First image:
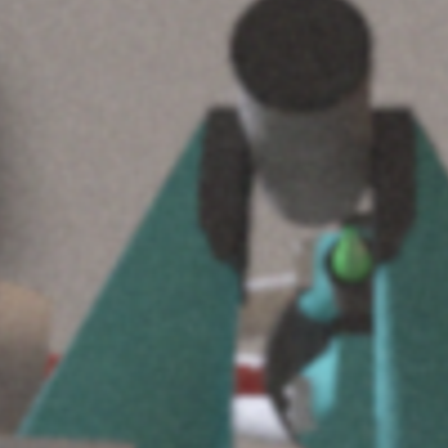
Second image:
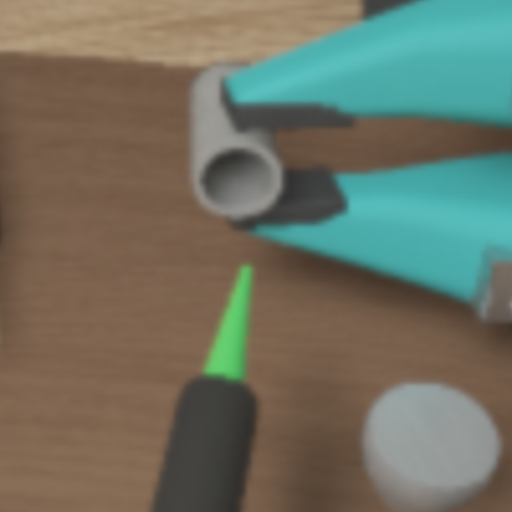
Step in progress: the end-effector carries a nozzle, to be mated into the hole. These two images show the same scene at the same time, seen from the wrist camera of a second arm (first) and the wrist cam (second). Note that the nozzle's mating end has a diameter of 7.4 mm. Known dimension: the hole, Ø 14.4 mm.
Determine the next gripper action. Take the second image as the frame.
Tilt the nozzle's rear end 9 deg right, pivoting on its tip. Shift the nozzle 5 mm closer to the camera. Then guide it straight in.

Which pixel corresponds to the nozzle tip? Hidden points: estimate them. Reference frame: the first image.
x=349, y=232

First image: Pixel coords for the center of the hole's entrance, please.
x=314, y=175

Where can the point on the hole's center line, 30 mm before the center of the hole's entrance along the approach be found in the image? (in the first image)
x=320, y=237

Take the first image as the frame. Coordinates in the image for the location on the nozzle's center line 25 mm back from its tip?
x=351, y=253

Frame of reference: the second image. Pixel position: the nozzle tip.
x=247, y=268

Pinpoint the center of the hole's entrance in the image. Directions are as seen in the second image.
x=237, y=180

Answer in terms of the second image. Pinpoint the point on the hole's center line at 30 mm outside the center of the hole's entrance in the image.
x=244, y=262

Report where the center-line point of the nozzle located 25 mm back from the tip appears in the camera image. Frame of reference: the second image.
x=229, y=351

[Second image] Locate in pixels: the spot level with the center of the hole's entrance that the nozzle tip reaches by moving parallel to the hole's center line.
x=241, y=202

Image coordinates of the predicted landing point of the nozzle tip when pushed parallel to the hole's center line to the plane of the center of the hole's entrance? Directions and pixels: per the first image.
x=347, y=180

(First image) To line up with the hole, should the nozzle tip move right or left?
left
